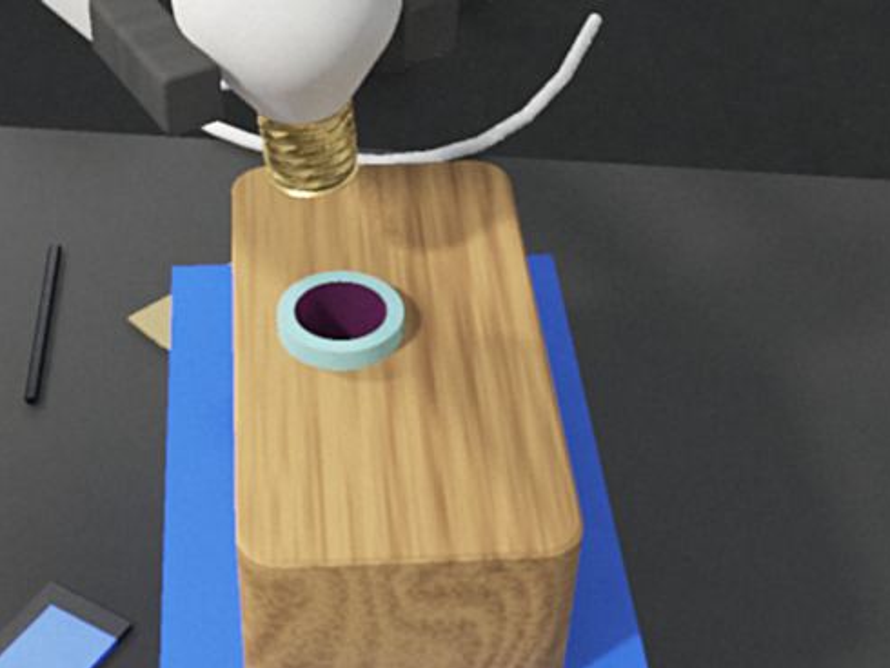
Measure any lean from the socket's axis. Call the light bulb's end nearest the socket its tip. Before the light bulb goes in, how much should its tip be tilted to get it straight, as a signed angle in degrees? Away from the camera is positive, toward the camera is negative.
-3°
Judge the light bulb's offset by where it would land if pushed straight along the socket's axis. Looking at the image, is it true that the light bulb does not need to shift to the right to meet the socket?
No
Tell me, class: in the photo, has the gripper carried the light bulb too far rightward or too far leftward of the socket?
It has carried it too far leftward.
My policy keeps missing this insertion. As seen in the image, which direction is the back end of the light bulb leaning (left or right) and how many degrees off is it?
Left, 6 degrees
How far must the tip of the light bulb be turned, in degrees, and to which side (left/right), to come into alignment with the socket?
6 degrees, left
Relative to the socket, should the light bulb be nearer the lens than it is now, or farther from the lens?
Nearer
